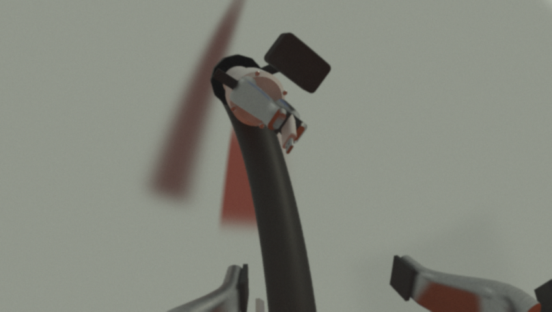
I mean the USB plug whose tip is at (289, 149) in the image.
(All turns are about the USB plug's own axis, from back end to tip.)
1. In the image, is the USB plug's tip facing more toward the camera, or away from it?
Toward
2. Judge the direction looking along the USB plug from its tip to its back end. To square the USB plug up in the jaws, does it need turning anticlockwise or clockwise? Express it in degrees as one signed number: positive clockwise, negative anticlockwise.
18
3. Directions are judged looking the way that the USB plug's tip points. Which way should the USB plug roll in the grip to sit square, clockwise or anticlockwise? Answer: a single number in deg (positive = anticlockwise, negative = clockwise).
18
